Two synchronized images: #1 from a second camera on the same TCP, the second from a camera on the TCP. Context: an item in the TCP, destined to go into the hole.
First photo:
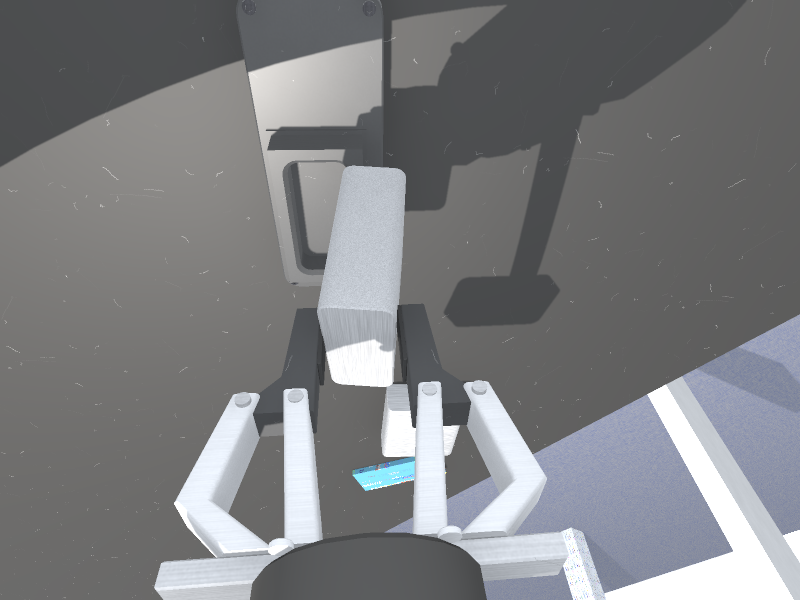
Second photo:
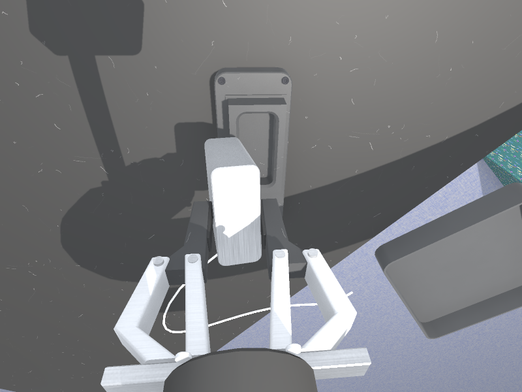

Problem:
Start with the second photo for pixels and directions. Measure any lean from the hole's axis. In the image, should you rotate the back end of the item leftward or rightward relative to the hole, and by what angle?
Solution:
Leftward, 8°
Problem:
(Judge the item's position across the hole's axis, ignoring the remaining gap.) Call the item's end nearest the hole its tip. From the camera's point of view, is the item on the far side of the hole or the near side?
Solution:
The far side
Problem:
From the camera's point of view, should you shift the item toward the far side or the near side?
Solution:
The near side
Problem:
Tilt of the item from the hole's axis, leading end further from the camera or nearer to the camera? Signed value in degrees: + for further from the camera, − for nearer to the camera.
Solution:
12
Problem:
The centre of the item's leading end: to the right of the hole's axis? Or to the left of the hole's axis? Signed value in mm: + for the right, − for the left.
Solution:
-24.7
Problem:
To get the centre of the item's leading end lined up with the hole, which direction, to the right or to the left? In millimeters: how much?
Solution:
24.7 mm right
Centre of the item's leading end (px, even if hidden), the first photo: [375, 219]
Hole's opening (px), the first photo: [322, 223]
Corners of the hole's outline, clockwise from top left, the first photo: [285, 164], [347, 164], [353, 271], [301, 272]
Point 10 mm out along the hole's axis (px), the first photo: [321, 235]
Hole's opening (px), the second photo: [257, 153]
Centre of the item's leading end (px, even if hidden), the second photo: [224, 177]
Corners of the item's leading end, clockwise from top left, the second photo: [204, 139], [239, 137], [242, 211], [211, 215]
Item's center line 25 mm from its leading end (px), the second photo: [229, 190]
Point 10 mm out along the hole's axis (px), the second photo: [258, 159]
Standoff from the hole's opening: 14.7 mm
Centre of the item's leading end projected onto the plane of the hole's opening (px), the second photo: [225, 167]
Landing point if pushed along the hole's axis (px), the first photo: [374, 200]
